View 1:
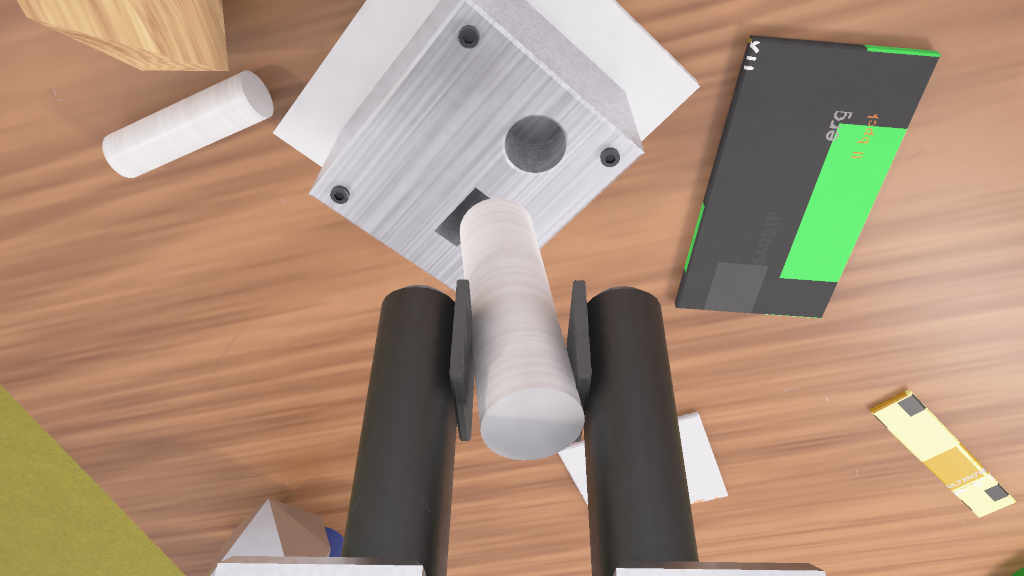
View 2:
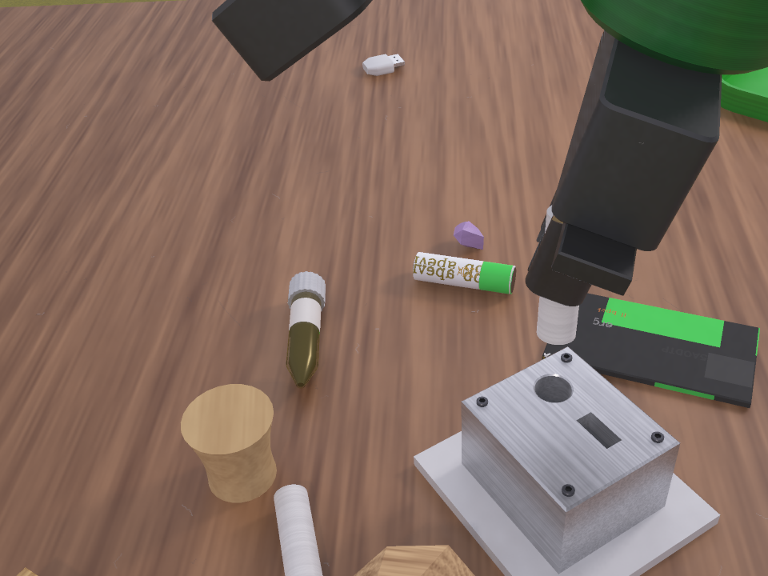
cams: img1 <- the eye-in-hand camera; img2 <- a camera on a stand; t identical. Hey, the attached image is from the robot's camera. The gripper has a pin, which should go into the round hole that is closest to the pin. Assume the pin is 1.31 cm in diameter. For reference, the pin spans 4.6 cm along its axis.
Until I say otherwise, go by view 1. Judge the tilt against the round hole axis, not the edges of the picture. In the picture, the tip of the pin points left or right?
left
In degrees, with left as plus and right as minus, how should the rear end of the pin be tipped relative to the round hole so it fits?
+8°
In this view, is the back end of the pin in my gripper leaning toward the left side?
No
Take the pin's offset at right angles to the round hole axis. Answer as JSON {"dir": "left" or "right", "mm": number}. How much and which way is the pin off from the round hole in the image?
{"dir": "left", "mm": 7.5}
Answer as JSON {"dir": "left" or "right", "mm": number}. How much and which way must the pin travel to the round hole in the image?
{"dir": "right", "mm": 7.5}
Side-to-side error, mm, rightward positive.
-7.5 mm
